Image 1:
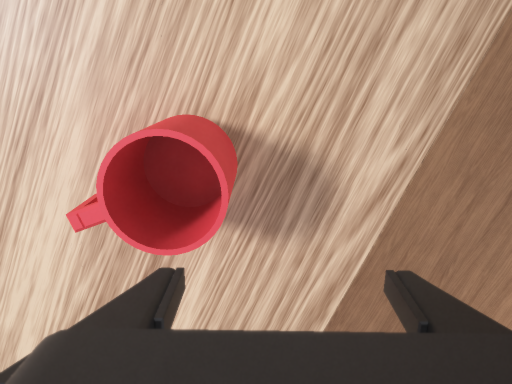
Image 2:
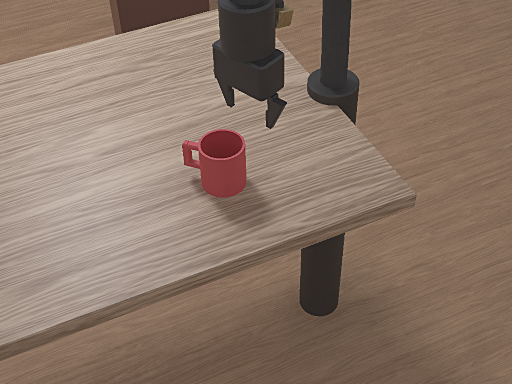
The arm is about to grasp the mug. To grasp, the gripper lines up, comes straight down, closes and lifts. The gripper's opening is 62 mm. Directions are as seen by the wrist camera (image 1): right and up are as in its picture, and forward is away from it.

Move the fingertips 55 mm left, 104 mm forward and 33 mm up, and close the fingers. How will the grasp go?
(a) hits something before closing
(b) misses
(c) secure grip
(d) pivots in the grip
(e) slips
a

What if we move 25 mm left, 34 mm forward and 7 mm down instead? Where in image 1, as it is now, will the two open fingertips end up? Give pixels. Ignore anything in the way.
(138, 276) and (293, 278)

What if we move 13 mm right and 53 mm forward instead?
(234, 251) and (372, 253)
